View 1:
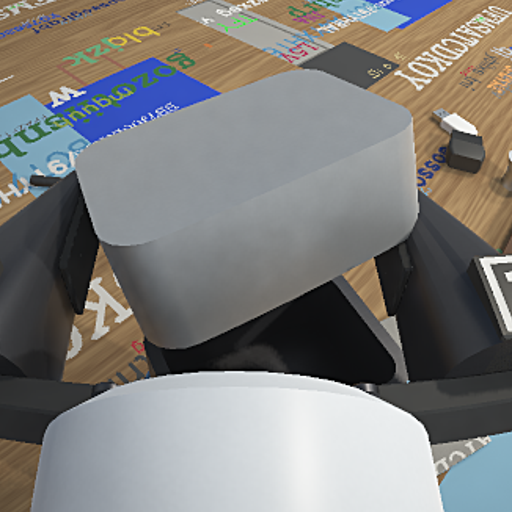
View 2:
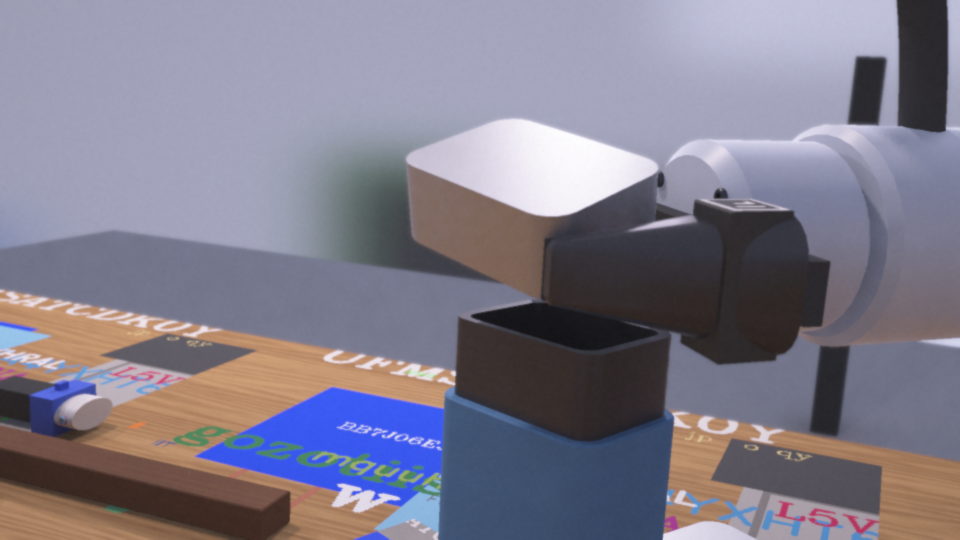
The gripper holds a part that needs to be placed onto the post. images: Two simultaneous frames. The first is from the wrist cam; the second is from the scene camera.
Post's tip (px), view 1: (278, 356)
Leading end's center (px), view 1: (255, 233)
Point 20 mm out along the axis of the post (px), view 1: (287, 308)
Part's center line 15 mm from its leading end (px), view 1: (240, 173)
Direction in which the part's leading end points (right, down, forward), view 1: [0.20, 0.88, 0.44]
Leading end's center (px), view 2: (530, 239)
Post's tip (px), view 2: (562, 324)
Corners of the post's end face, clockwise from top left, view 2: (449, 314), (539, 297), (680, 334), (591, 357)
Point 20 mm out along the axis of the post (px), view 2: (567, 257)
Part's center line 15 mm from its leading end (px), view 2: (529, 190)
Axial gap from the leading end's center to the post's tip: 26.4 mm
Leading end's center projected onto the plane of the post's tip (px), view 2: (524, 331)
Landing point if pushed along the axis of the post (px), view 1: (249, 306)
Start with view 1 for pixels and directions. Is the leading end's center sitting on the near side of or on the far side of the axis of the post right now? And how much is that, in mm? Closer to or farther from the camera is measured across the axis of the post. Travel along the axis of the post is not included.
13.6 mm to the far side
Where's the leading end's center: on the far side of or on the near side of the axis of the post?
Far side
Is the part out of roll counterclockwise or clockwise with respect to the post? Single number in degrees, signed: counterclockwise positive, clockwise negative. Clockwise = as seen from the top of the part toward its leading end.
-1.1
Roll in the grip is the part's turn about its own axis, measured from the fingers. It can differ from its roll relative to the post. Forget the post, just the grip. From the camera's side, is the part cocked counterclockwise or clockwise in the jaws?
counterclockwise
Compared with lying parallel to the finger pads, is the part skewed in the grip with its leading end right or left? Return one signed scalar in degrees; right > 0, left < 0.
13.3
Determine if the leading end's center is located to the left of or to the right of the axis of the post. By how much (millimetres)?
8.3 mm left
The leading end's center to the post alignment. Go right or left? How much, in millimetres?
8.3 mm right
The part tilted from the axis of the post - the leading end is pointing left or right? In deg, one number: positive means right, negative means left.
16.2
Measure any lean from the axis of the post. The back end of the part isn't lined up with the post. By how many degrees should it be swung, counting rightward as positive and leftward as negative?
+16.2°
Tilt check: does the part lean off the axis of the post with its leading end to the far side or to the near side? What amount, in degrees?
8.5° to the near side
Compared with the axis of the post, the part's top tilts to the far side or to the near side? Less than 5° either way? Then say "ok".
Far side
